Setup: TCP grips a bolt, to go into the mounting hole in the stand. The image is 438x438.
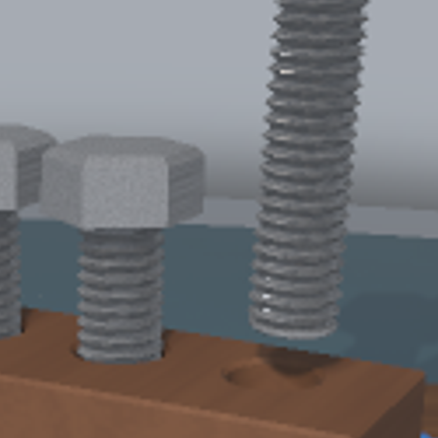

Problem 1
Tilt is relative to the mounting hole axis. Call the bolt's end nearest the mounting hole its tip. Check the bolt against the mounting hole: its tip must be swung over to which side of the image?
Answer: Right
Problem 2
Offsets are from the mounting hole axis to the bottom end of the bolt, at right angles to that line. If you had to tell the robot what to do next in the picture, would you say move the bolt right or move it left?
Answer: I'd say move it left.
